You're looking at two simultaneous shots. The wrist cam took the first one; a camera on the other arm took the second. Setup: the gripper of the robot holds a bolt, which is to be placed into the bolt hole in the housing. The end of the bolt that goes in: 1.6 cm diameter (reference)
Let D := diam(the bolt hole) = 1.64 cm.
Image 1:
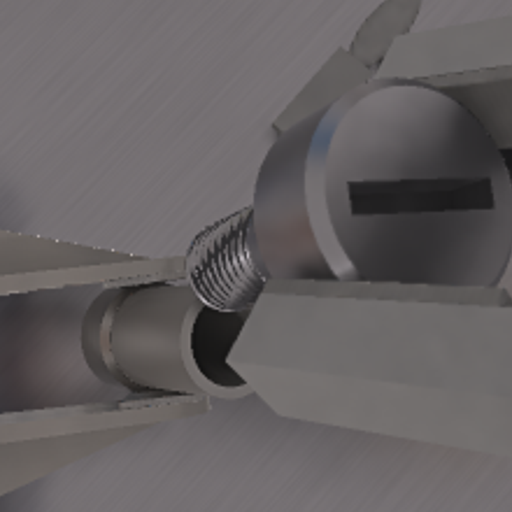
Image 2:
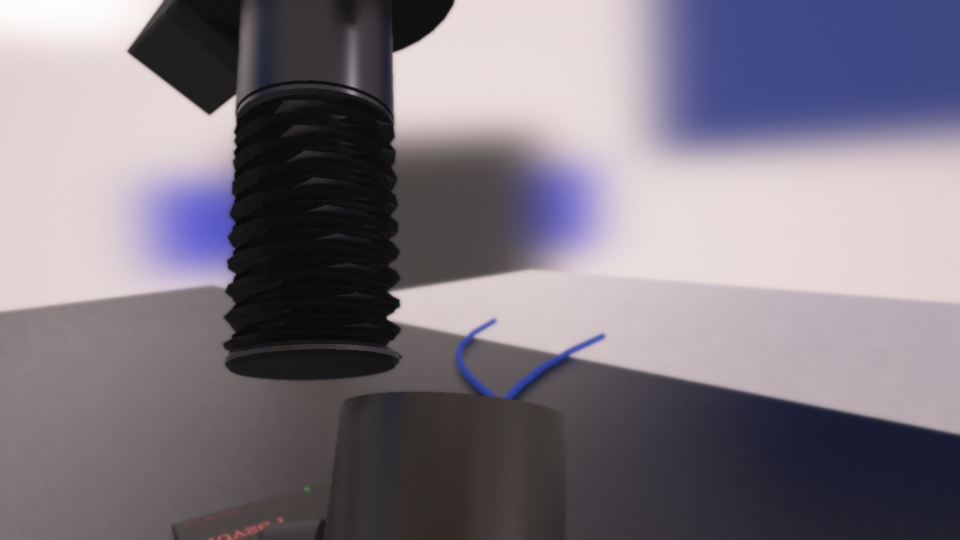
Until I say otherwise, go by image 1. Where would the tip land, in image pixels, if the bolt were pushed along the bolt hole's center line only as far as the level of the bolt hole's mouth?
(216, 268)
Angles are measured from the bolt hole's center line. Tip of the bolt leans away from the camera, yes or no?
Yes
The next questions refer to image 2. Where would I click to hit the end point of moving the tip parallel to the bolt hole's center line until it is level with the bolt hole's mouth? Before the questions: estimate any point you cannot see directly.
(309, 403)
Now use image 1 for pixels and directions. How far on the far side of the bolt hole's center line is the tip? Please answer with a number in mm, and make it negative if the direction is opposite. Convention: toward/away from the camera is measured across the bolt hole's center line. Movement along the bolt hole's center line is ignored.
-2.8
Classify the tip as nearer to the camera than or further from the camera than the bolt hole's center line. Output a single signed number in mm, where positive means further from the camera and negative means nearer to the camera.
-2.8
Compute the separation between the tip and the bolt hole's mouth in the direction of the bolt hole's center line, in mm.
3.1
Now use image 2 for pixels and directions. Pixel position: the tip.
(314, 369)
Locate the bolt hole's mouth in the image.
(454, 415)
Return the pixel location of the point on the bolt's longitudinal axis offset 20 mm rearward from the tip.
(316, 166)
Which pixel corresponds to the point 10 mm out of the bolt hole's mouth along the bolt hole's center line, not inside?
(461, 310)
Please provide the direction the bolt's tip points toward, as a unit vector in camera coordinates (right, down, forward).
[0.06, 0.96, -0.28]
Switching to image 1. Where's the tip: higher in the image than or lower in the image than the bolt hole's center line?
Higher
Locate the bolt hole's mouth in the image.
(231, 340)
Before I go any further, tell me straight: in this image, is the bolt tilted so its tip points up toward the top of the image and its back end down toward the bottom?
No
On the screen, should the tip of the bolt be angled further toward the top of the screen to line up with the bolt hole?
Yes
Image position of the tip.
(225, 267)
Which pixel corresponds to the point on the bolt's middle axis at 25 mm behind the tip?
(295, 242)
